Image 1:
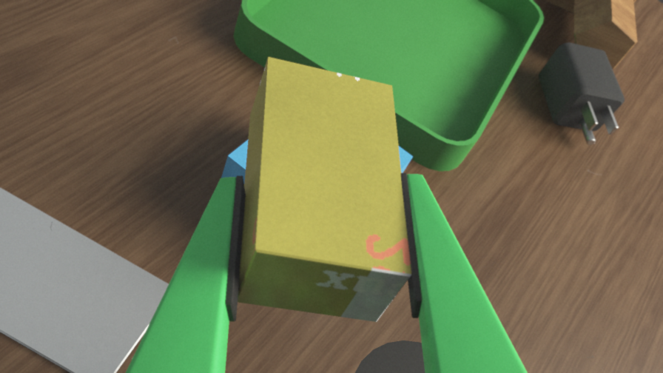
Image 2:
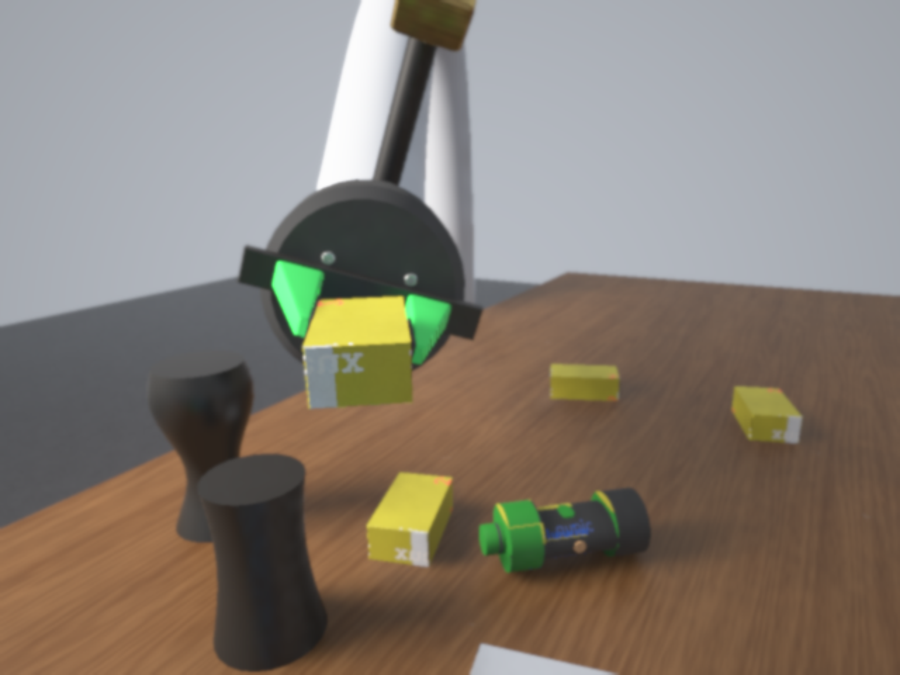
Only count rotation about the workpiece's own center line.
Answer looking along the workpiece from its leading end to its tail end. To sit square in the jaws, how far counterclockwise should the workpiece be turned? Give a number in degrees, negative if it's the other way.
-17.5
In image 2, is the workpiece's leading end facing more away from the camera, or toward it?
Toward
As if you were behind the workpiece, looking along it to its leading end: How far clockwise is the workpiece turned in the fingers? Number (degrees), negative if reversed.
17.5
